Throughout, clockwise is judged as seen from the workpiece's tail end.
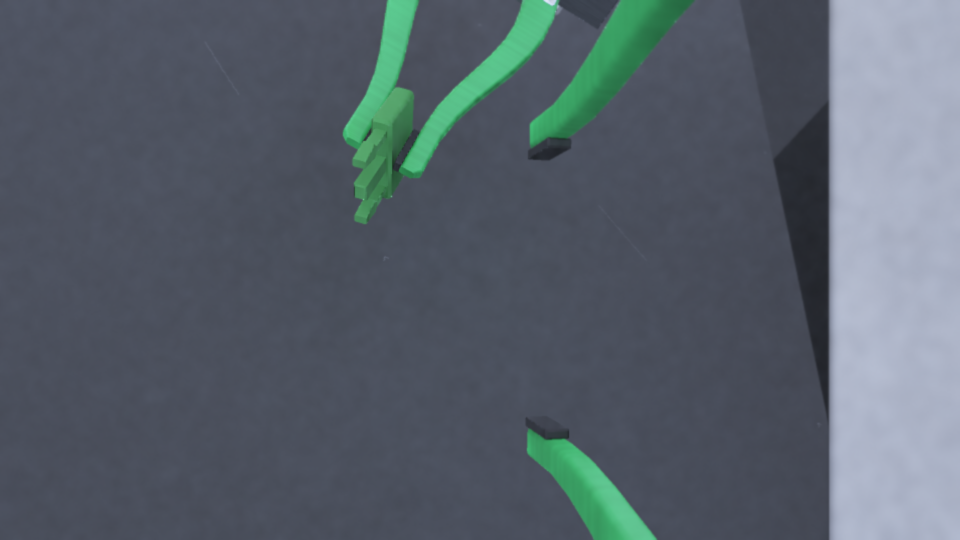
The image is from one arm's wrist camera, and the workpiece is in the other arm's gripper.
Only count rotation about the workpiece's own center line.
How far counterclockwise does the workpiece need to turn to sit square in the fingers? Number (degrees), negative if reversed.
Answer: 18
